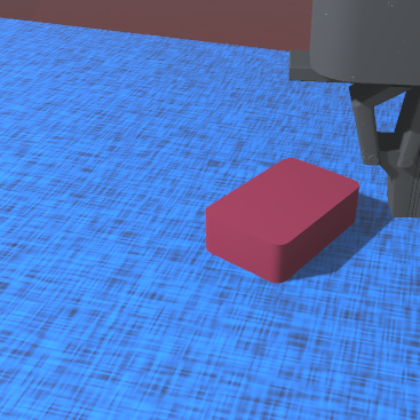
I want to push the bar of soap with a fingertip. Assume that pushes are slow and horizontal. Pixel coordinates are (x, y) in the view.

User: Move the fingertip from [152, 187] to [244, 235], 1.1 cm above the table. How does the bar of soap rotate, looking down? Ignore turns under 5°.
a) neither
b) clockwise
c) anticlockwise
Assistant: c
